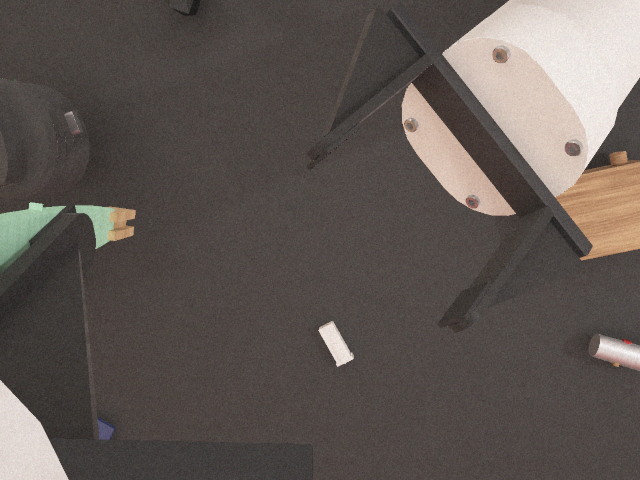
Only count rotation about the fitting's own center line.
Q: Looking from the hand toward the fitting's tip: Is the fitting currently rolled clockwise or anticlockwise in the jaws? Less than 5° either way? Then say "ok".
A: Clockwise
